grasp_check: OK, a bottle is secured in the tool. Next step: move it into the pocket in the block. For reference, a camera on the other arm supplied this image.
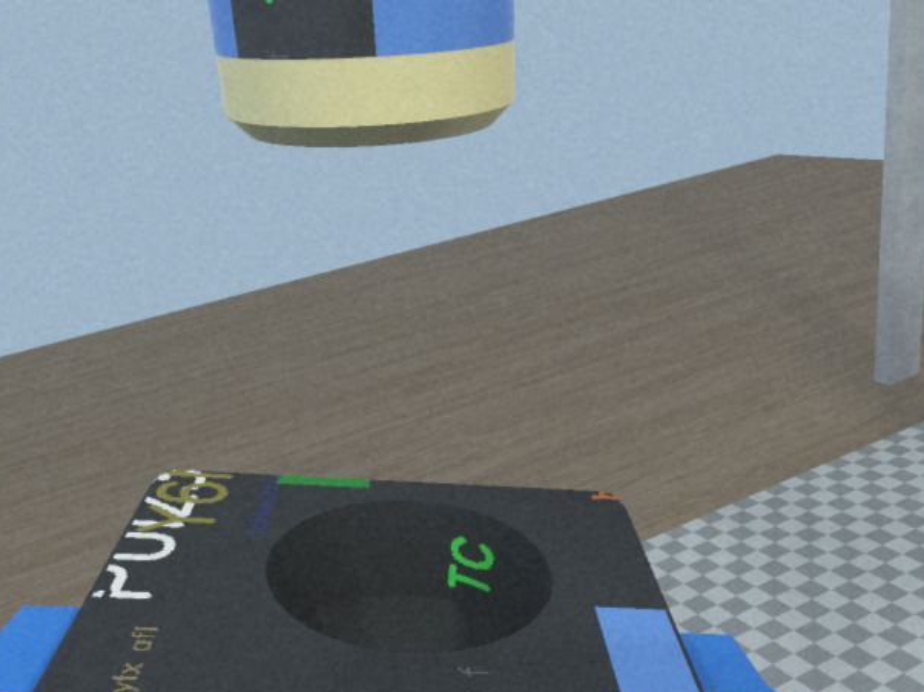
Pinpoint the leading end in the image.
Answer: [372, 125]

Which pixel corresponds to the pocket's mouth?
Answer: [410, 566]

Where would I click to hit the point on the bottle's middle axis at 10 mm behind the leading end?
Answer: [363, 12]

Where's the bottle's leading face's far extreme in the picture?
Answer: [376, 108]

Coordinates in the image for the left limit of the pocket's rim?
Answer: [267, 560]

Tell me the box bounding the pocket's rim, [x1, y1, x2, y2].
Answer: [265, 500, 552, 653]

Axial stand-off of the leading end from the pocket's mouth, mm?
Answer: 48.7 mm

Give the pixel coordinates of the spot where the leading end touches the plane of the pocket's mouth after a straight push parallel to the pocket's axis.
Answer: [357, 553]

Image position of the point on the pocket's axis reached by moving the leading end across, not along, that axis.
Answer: [438, 133]

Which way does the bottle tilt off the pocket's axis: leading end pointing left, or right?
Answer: Right

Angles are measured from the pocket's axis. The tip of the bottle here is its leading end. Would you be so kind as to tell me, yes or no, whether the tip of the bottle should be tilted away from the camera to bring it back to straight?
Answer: No

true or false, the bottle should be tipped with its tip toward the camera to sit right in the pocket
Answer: true

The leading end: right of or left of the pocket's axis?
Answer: Left

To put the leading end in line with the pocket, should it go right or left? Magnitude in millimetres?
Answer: Right, 6.4 mm

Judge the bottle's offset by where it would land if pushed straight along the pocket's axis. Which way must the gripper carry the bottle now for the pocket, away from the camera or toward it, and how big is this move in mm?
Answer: Toward the camera, 2.6 mm.

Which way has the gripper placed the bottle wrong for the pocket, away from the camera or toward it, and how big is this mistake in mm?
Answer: Away from the camera, 2.6 mm.
